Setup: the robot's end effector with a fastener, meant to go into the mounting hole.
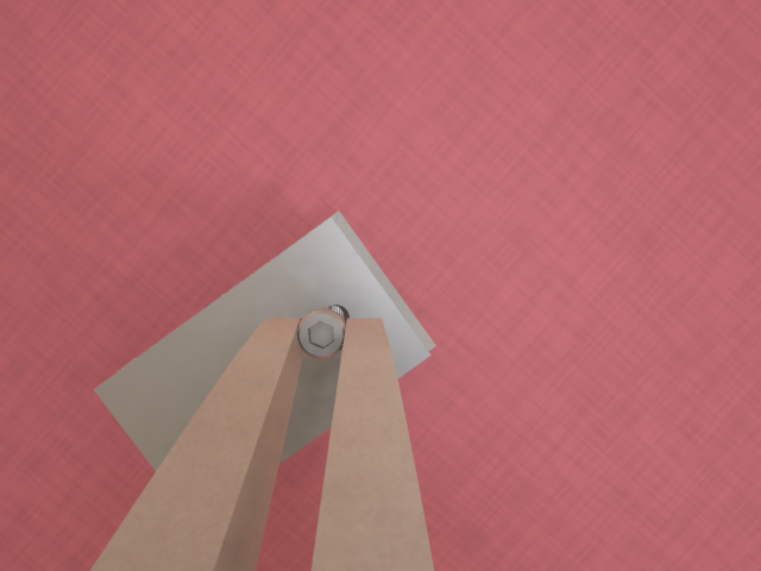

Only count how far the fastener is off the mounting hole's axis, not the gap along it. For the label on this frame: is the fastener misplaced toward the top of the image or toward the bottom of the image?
Top
